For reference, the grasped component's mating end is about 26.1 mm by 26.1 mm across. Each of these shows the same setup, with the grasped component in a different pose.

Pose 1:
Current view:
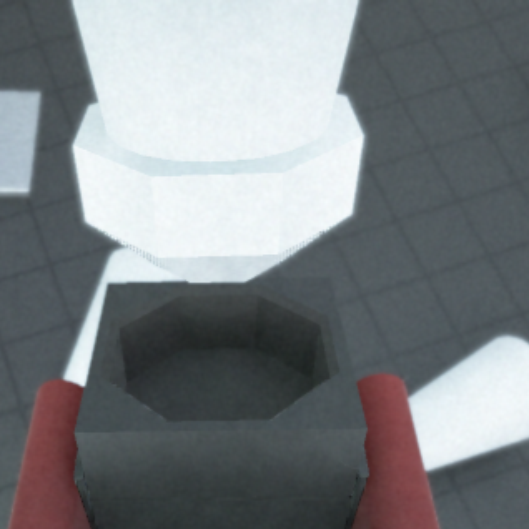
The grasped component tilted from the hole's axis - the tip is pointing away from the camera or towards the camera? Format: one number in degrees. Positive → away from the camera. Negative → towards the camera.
0
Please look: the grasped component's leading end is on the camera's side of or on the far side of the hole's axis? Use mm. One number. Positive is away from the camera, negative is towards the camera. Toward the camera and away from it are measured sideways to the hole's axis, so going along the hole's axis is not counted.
0.0
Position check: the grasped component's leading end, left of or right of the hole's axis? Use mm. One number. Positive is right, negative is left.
0.0
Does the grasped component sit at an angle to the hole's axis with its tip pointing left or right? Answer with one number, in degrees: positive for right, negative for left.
0
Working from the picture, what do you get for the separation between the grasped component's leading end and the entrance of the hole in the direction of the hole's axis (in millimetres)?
12.5

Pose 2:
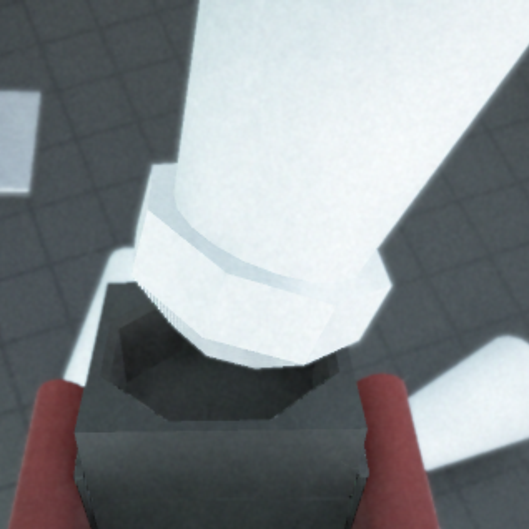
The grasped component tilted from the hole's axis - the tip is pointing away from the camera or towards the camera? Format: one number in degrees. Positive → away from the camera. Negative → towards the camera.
-1
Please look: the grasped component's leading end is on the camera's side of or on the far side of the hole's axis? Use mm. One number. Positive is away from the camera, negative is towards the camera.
-1.7
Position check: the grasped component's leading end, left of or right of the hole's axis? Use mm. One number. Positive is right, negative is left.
1.3
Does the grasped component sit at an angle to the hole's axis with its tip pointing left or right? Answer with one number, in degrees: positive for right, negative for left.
-20
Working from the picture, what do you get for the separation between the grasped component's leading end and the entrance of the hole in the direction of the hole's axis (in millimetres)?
3.7

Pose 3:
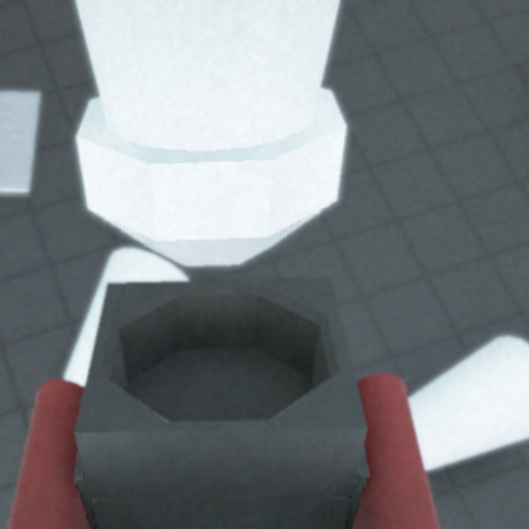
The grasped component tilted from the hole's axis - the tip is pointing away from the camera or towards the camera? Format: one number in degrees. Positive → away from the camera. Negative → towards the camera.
0
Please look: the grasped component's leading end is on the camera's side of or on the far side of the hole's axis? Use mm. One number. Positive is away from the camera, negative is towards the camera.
5.3
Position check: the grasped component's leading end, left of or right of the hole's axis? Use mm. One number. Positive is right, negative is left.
-0.6
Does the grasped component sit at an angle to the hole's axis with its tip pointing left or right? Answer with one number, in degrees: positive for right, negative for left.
0
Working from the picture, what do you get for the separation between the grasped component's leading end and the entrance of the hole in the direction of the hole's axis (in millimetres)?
11.5

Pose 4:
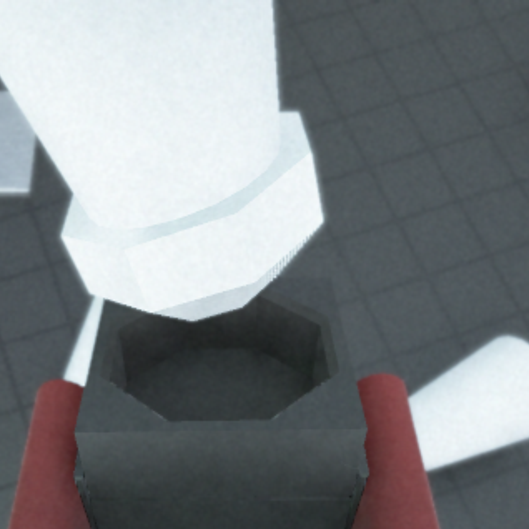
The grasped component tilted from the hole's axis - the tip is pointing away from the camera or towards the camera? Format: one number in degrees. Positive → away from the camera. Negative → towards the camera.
1
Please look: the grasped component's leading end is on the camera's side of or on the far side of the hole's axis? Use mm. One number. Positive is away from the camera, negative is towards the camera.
2.1
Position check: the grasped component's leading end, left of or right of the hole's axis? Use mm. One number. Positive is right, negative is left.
-0.3
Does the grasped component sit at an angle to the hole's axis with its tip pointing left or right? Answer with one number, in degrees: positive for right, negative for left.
16
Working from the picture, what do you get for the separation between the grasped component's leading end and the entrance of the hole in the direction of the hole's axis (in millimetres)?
7.4

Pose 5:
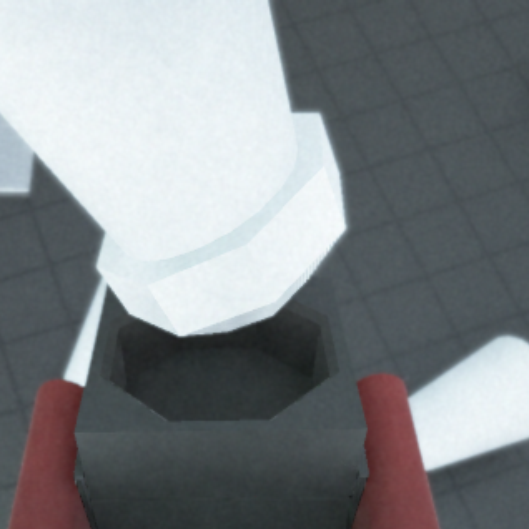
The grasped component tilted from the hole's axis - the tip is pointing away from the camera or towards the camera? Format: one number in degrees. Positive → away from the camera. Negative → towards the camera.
6
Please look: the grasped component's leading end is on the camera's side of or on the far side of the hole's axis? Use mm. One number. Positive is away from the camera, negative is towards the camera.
3.5
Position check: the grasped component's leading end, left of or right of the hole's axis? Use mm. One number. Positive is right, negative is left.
4.0
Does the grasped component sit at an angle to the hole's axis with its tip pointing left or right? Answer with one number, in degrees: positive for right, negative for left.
25
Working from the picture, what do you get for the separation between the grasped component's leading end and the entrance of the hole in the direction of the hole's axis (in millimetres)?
6.0

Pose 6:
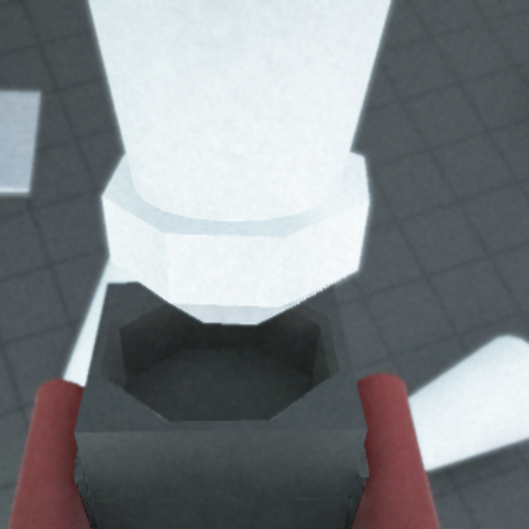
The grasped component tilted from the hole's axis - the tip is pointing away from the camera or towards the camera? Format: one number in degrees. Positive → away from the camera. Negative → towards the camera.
0
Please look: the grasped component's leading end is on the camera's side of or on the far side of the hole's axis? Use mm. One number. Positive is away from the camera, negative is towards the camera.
1.0
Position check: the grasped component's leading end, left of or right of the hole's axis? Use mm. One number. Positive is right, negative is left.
2.0
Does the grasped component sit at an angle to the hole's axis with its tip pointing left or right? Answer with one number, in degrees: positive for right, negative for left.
0
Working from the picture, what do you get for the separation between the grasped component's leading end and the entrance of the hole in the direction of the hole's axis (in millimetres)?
6.9

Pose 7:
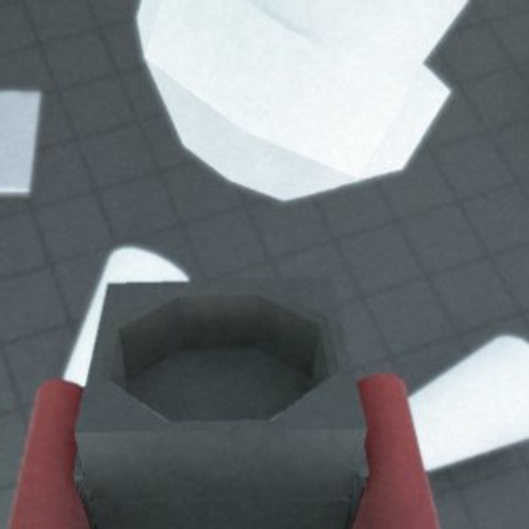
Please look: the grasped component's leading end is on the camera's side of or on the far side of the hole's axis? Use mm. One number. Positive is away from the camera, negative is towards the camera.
0.6
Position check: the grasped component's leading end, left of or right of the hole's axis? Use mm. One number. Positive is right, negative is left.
2.8
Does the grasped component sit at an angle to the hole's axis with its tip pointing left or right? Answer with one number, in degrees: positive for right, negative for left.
-24
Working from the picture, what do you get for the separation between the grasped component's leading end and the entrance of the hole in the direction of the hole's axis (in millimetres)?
21.7

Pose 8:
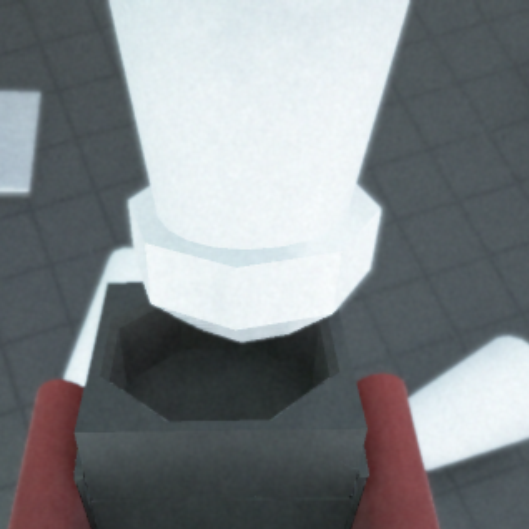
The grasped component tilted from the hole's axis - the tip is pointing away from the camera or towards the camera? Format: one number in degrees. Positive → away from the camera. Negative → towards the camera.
0
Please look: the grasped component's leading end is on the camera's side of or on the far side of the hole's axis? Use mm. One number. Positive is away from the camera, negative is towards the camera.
4.2
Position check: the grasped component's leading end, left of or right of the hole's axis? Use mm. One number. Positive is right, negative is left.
3.7
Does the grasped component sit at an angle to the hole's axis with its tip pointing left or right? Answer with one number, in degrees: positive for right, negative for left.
0
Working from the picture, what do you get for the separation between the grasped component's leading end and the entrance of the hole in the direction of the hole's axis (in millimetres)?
2.6
